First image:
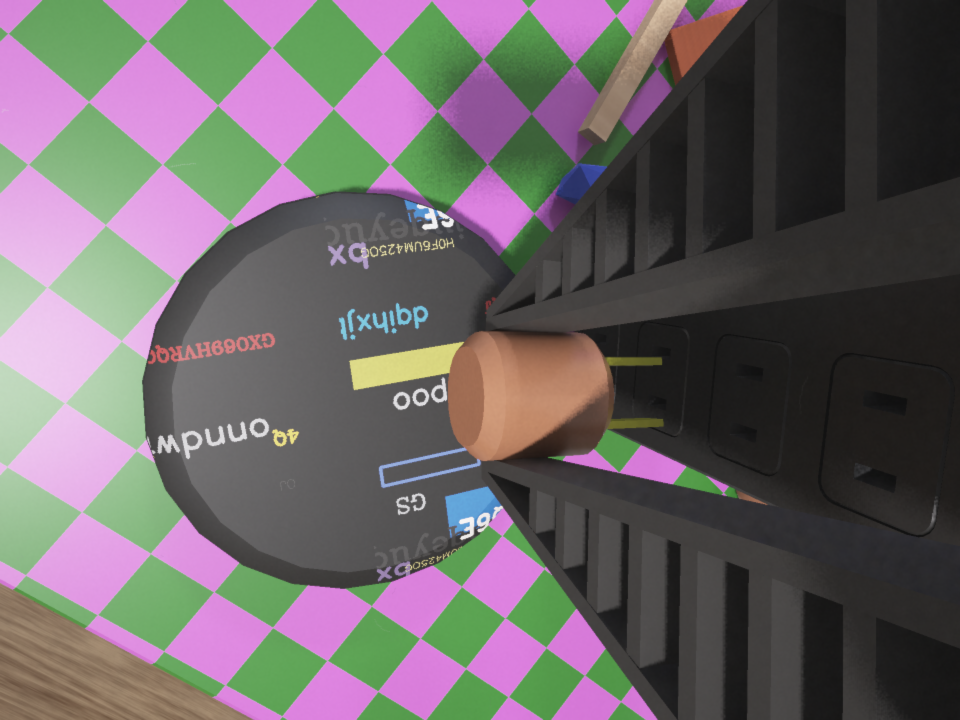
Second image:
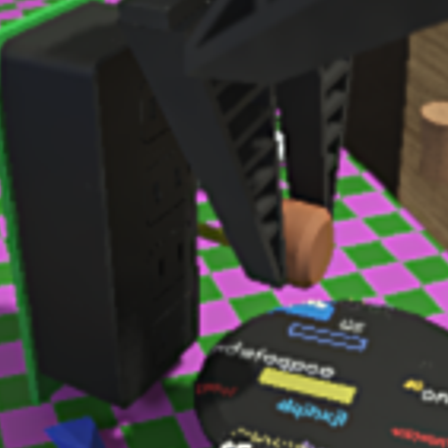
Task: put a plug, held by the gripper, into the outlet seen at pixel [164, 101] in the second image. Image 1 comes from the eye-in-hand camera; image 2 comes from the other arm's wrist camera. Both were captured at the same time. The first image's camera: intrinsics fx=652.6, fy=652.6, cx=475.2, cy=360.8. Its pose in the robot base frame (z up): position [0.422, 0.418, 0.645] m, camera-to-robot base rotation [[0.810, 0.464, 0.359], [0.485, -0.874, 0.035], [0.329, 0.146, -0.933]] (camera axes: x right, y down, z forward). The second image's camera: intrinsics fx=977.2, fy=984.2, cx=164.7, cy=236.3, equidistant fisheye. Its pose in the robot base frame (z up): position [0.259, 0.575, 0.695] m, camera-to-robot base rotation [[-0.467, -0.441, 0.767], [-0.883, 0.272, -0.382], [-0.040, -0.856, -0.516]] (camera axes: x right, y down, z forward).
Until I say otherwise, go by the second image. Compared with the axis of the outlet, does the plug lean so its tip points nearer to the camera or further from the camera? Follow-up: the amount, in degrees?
0 deg

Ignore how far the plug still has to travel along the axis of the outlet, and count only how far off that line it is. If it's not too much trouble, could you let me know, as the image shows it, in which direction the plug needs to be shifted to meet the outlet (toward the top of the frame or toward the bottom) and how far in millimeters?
Toward the top of the frame, 33.5 mm

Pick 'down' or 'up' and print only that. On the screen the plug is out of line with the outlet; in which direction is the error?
down

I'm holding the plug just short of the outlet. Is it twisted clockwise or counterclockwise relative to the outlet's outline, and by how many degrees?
Counterclockwise, 10 degrees.

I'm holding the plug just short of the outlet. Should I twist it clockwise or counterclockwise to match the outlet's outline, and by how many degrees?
Clockwise, 10 degrees.

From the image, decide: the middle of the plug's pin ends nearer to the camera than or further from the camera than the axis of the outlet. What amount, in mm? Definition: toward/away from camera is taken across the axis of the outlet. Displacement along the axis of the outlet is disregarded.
Further, 18.9 mm

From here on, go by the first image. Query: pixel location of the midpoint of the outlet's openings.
(879, 440)

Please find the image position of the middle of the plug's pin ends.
(655, 391)

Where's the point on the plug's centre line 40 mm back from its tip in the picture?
(475, 395)

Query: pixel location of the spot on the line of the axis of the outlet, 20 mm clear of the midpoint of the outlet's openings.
(783, 446)

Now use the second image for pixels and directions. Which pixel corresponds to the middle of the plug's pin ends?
(208, 218)

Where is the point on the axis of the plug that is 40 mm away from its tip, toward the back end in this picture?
(316, 250)

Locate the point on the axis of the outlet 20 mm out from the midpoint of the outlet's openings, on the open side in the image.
(216, 113)

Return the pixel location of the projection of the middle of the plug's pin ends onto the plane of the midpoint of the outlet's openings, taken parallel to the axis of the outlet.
(166, 206)

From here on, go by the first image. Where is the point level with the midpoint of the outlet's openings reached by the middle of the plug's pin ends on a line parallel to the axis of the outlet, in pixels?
(720, 390)

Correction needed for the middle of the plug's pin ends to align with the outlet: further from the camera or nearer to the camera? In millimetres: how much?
Nearer, 37.0 mm

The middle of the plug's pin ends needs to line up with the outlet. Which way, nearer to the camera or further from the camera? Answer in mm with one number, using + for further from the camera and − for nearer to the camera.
-37.0
